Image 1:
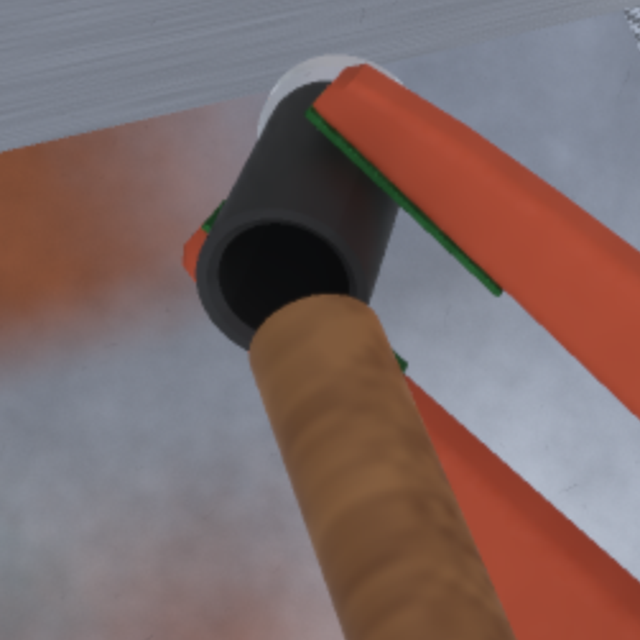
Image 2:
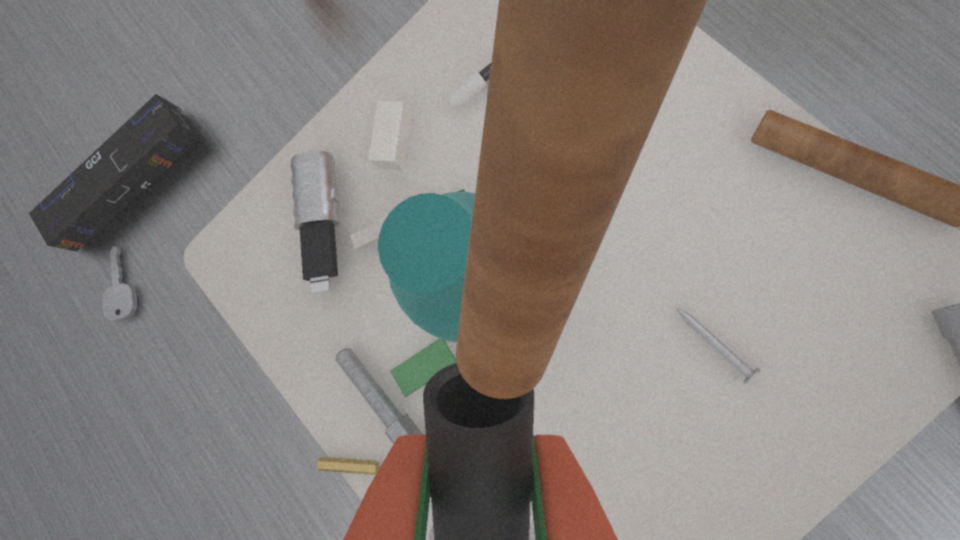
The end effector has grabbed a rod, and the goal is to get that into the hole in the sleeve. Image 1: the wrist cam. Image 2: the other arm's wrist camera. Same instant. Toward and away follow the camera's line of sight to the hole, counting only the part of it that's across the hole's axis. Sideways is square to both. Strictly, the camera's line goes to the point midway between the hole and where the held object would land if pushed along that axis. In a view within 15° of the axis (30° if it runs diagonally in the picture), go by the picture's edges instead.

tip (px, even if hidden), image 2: (500, 357)
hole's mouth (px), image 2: (478, 393)
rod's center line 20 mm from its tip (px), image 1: (359, 455)
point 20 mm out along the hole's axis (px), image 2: (476, 310)
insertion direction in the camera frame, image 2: [0.01, 0.88, 0.48]
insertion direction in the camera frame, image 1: [0.04, -0.60, 0.80]
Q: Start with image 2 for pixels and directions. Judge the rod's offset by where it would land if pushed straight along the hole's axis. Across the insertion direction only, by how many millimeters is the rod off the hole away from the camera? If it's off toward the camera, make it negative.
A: -5 mm
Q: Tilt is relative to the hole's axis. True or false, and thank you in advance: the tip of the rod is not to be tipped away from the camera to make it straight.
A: True
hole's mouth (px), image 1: (282, 287)
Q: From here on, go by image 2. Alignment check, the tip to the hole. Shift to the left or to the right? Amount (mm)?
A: 4 mm left
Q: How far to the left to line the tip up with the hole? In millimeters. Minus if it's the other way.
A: 4
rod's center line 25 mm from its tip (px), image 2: (520, 286)
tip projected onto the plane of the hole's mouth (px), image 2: (500, 409)
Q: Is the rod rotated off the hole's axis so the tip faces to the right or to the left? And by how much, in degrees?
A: 6 degrees left
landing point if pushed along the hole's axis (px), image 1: (332, 291)
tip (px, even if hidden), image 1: (314, 340)
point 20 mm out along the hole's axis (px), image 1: (249, 367)
